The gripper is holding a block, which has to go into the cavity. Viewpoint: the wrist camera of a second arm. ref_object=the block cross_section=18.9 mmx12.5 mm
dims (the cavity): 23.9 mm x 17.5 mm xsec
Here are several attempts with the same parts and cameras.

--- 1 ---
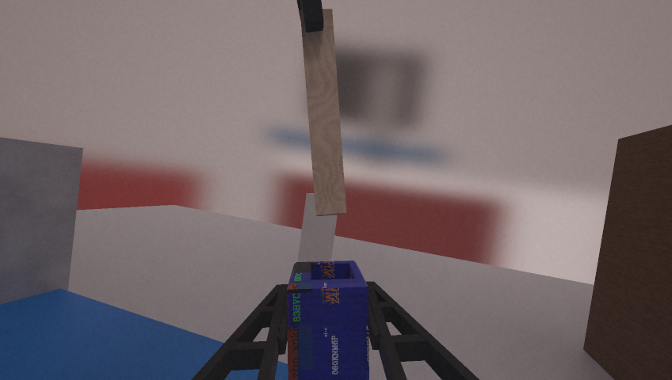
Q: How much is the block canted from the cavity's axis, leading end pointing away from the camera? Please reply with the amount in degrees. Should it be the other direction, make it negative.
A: 2.9
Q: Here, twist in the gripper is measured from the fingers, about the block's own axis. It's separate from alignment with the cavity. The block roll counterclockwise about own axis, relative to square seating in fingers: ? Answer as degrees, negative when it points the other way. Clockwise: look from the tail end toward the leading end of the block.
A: -0.1
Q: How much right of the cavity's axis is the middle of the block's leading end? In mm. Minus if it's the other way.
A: -0.1
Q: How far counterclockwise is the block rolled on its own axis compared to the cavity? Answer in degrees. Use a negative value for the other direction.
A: -0.3
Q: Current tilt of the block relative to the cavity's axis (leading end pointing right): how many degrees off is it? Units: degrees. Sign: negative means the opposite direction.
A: 3.5
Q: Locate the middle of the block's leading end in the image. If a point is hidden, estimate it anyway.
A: (330, 212)
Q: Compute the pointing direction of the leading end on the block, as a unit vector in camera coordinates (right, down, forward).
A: [0.07, 0.99, 0.07]

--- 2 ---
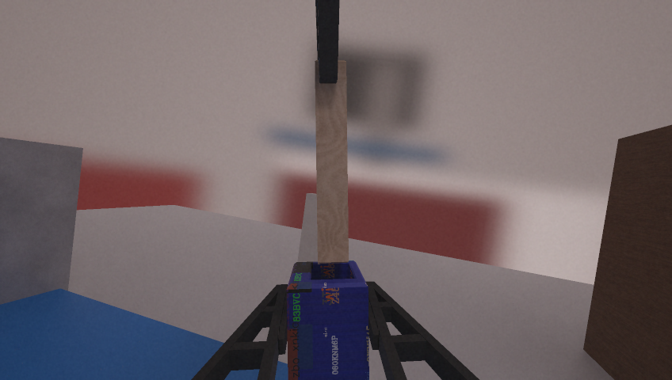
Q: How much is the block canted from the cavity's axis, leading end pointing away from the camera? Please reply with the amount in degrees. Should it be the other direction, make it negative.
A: 0.2
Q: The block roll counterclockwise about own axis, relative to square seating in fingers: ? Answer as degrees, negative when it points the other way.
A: 0.0
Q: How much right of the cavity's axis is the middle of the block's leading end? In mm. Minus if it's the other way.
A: 0.3
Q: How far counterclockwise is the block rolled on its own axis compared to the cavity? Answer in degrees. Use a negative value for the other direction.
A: 0.0
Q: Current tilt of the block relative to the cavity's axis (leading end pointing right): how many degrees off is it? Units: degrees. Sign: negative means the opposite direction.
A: 0.0
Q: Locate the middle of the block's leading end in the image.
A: (332, 257)
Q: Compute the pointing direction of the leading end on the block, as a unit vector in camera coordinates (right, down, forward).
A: [0.01, 1.00, 0.02]

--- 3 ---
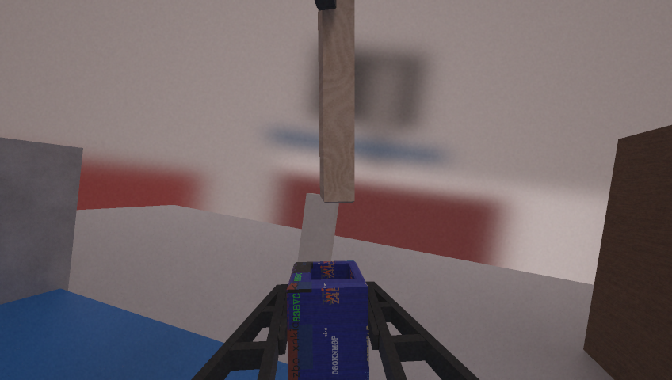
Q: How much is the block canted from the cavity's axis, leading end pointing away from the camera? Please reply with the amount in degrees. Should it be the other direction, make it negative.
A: 5.1
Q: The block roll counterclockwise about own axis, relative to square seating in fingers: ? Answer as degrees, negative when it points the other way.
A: 16.8
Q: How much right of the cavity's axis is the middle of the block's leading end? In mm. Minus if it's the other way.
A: 2.5
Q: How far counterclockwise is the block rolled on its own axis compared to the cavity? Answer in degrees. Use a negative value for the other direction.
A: 4.2
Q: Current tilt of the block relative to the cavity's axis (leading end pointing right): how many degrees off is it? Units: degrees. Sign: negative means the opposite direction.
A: -0.3
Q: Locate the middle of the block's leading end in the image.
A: (336, 199)
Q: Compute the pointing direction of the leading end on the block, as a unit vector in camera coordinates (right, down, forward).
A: [0.01, 0.99, 0.11]

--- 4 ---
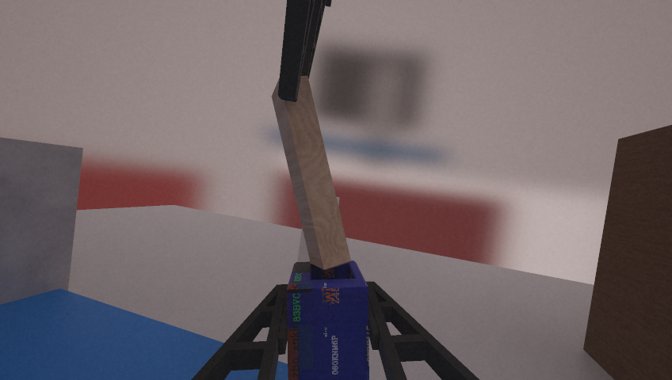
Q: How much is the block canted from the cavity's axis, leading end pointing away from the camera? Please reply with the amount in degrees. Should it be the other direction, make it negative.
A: -1.6
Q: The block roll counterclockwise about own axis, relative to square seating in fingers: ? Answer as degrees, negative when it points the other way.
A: 19.5
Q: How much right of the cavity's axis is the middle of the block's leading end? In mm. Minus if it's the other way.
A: -0.5
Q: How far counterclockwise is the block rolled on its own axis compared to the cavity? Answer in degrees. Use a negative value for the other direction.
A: 18.7
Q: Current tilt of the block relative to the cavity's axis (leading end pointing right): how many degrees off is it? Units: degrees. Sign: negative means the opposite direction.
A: 12.4
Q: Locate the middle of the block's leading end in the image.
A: (330, 263)
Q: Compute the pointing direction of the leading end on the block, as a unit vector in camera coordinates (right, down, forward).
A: [0.23, 0.97, 0.00]

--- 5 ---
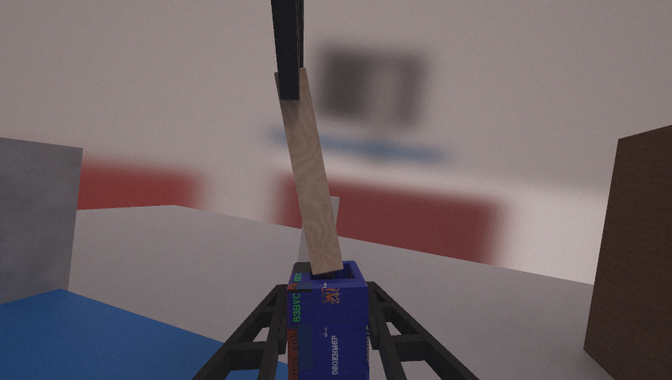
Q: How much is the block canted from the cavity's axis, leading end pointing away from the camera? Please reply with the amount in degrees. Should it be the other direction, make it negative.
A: 0.0
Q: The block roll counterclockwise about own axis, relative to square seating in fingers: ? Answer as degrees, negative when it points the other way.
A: 2.5
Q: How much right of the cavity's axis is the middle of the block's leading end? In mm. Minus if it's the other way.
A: -1.6
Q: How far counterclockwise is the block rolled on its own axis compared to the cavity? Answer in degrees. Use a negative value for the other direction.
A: -0.2
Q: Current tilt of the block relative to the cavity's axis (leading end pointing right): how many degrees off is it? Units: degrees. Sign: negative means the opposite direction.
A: 10.0
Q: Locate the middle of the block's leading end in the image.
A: (327, 266)
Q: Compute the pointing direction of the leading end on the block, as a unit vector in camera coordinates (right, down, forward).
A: [0.19, 0.98, 0.02]

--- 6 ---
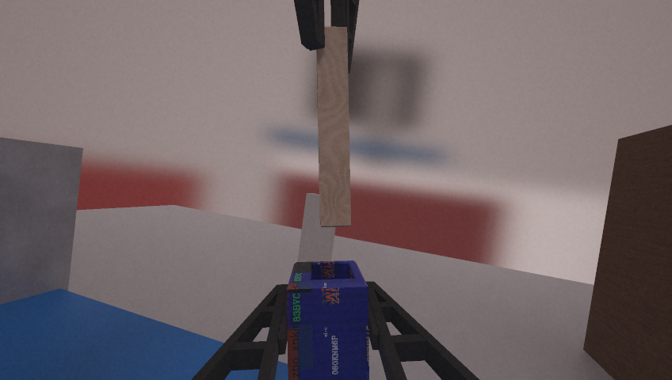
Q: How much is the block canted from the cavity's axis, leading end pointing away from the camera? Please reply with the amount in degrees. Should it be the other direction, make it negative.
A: -0.4
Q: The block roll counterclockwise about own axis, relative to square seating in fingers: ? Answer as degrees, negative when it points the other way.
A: 26.5
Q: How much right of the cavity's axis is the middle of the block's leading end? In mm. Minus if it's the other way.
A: 1.6
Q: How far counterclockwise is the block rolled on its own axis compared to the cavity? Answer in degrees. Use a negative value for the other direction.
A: 0.0
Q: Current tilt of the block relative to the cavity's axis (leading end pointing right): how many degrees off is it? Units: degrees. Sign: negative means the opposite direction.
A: 0.5
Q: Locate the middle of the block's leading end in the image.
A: (334, 224)
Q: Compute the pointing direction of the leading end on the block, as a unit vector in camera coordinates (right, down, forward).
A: [0.02, 1.00, 0.01]

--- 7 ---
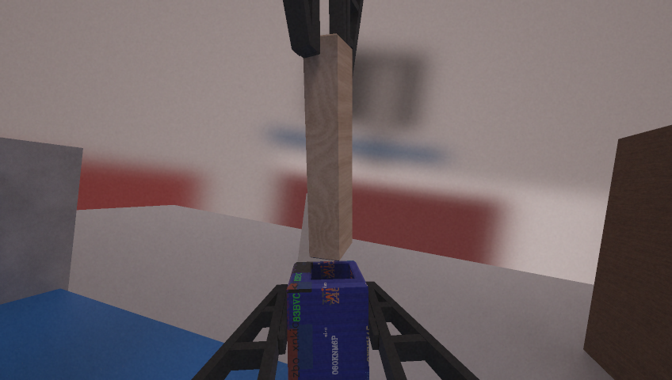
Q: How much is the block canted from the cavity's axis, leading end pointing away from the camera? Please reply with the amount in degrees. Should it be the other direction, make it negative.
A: 10.4
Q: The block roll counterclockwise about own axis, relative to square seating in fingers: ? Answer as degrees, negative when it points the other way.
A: 7.4
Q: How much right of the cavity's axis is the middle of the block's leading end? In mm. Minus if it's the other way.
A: 0.3
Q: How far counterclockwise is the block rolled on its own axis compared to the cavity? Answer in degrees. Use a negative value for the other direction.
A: -21.7
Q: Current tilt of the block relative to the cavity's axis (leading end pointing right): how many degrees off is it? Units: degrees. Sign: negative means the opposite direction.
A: 0.1
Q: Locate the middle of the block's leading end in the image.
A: (331, 250)
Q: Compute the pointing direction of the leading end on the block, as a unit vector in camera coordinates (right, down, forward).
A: [0.01, 0.98, 0.20]

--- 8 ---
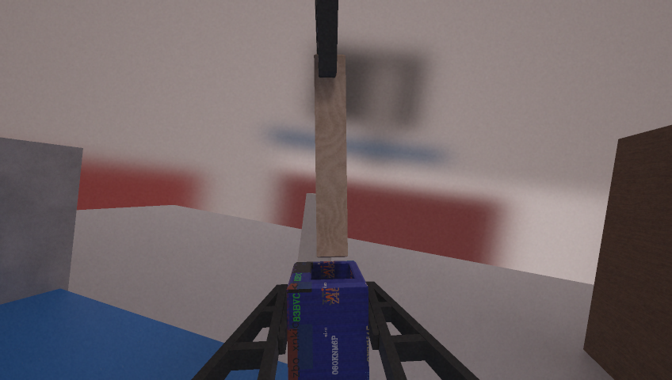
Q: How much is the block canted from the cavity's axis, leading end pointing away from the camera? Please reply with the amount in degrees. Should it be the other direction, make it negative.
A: 0.0
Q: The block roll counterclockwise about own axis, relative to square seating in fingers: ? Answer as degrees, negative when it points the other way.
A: 0.0
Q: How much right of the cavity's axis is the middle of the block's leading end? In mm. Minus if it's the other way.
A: 0.0
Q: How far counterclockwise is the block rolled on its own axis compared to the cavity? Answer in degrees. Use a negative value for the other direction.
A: 0.0
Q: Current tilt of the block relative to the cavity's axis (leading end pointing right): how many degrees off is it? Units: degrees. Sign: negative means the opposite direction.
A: 0.0
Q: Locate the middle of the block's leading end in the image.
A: (331, 252)
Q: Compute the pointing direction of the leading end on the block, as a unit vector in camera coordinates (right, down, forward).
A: [0.01, 1.00, 0.02]
